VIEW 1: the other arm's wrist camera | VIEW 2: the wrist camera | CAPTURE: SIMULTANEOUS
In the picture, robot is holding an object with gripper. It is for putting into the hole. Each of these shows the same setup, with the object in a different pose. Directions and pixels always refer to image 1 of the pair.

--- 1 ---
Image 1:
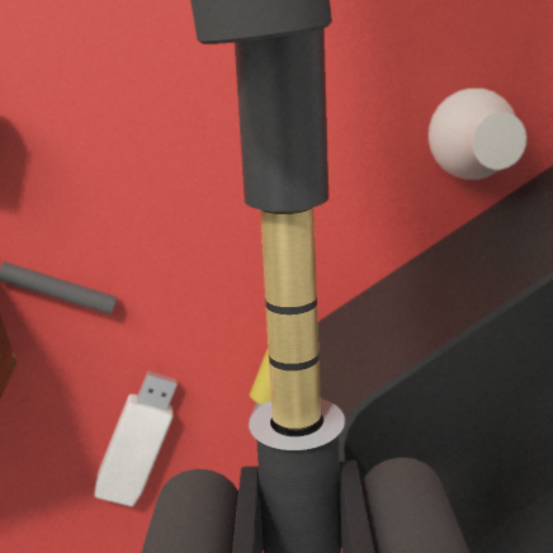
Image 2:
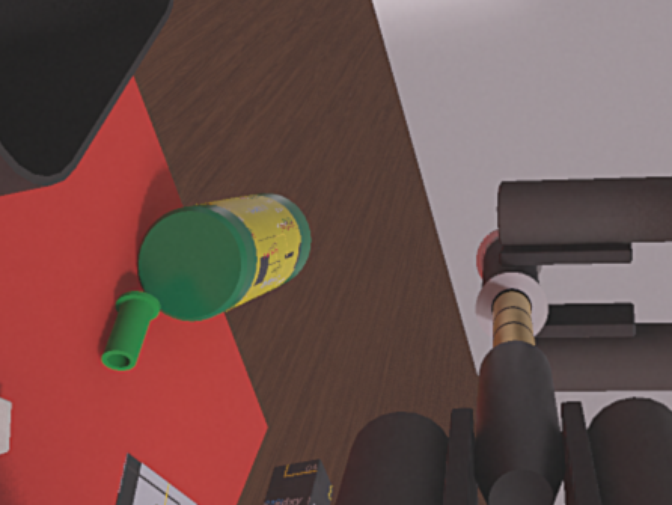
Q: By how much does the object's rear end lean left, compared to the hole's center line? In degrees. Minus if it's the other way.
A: 0

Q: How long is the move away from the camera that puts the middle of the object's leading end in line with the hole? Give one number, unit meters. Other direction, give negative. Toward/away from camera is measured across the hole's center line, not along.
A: 0.0000
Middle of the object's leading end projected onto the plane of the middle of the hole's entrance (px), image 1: (296, 421)

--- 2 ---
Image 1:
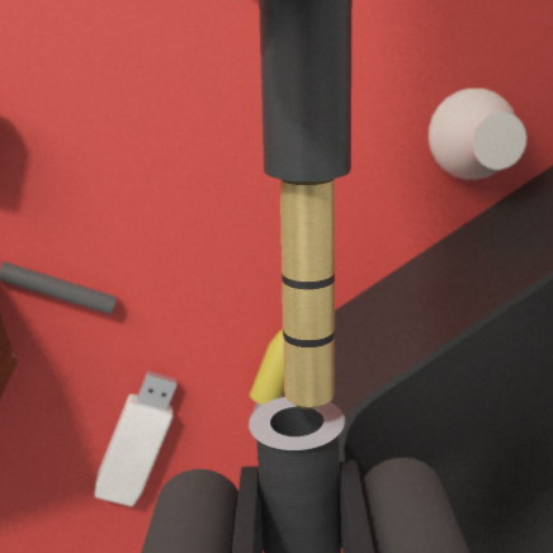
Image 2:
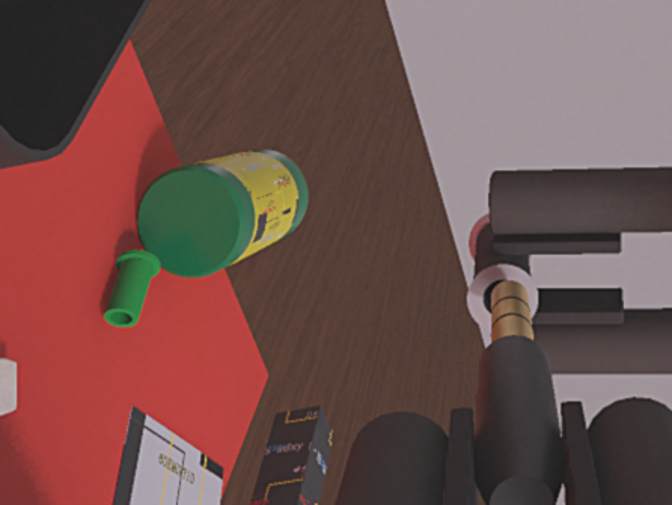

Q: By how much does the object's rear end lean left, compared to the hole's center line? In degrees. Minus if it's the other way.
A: -1

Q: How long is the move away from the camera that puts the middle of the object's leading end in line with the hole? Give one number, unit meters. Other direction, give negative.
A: 0.0012
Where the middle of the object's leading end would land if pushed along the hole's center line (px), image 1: (310, 426)

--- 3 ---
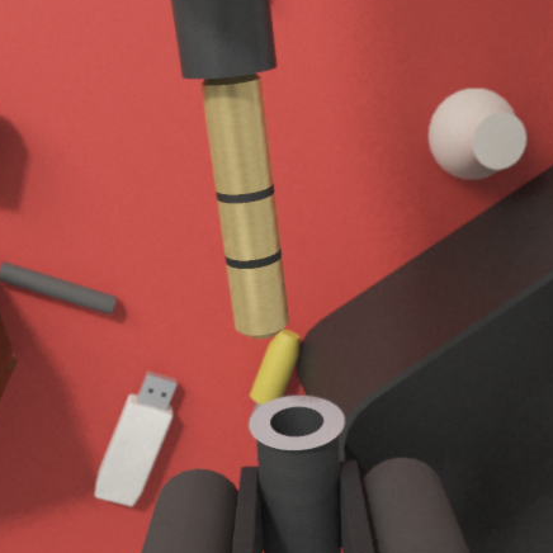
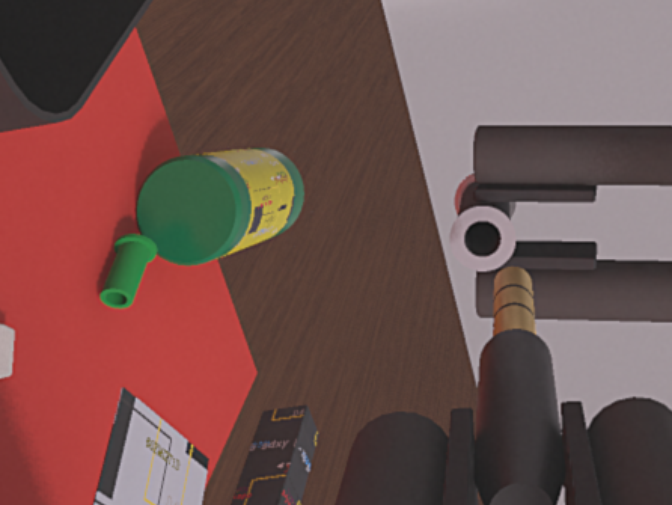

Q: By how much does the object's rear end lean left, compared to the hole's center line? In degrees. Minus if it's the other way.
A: 4

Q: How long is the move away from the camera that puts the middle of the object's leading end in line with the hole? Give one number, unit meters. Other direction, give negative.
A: 0.0052
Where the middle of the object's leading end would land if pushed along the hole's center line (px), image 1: (270, 447)

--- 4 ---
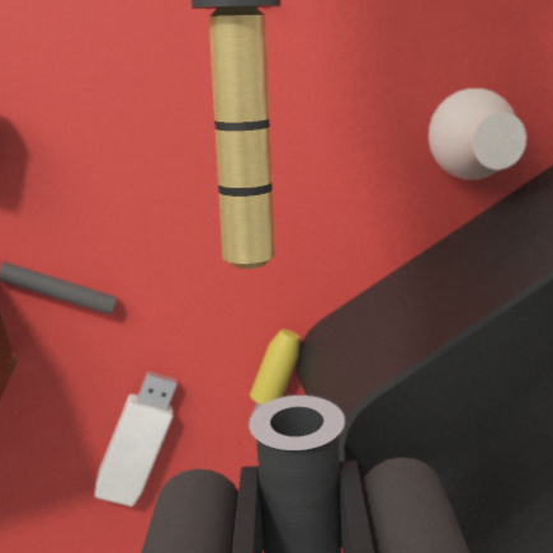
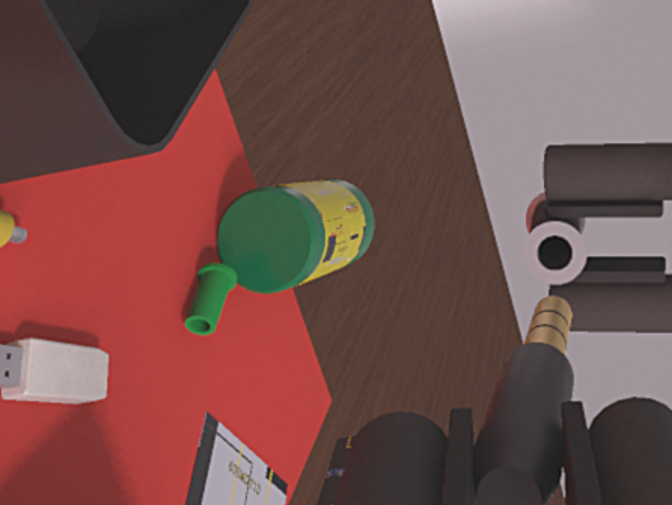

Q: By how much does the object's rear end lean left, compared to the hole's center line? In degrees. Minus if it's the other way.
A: -1

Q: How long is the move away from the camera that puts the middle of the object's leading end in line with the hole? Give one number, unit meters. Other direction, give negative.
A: -0.0005
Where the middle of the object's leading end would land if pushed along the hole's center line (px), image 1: (259, 421)

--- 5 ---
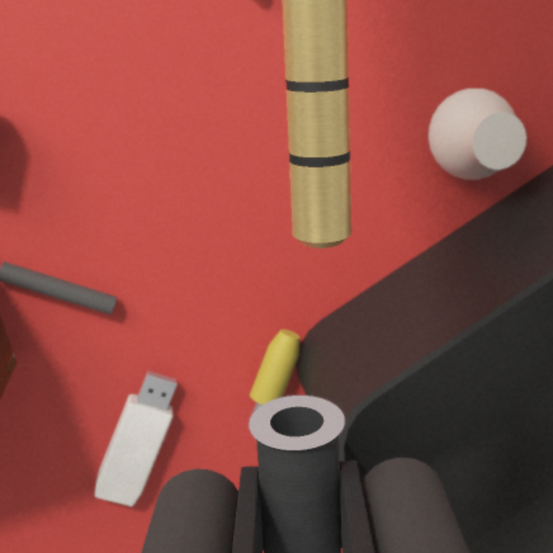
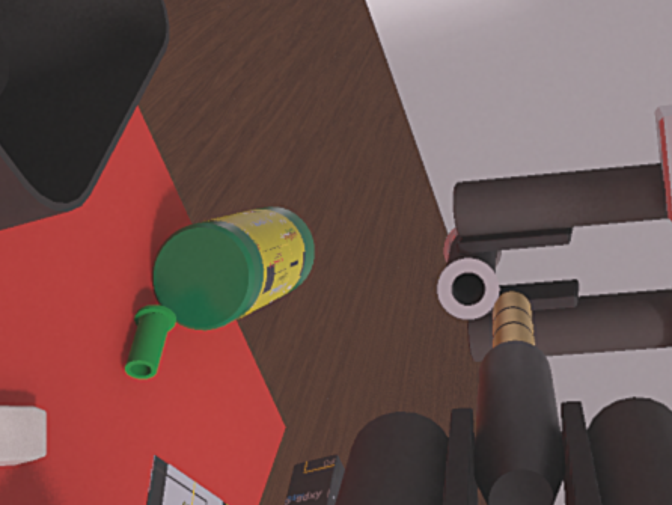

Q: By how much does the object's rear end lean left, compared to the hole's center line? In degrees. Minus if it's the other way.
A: 0

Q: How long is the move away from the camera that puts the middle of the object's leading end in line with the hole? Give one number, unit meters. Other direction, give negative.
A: 0.0087
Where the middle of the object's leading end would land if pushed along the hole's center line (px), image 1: (329, 461)

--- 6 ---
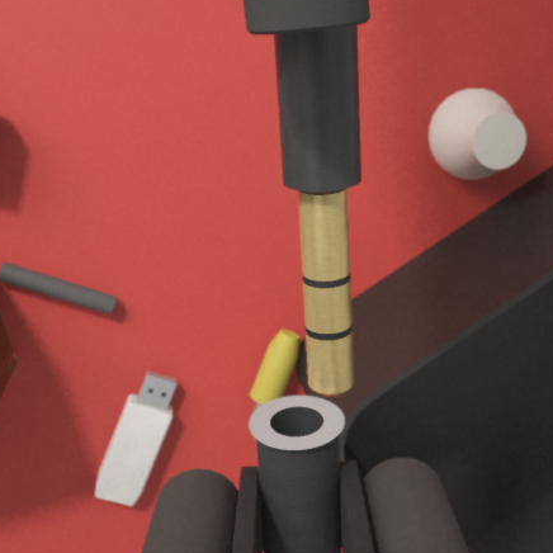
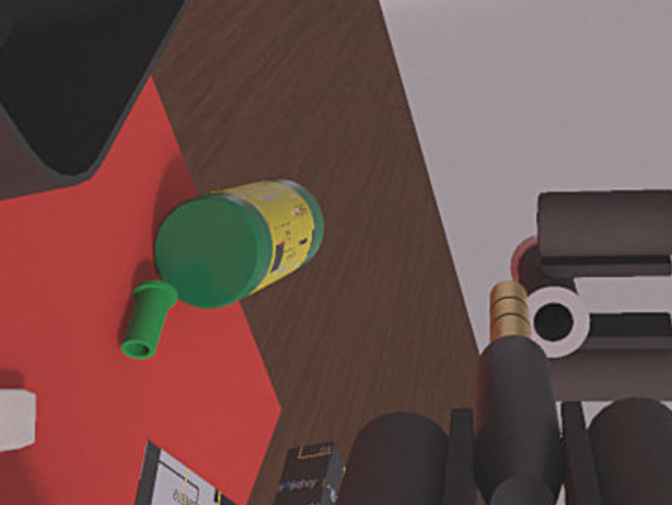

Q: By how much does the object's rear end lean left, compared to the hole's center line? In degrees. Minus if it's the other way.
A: 1

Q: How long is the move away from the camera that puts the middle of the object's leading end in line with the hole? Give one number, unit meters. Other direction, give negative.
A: -0.0077
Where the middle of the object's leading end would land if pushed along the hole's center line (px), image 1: (331, 388)
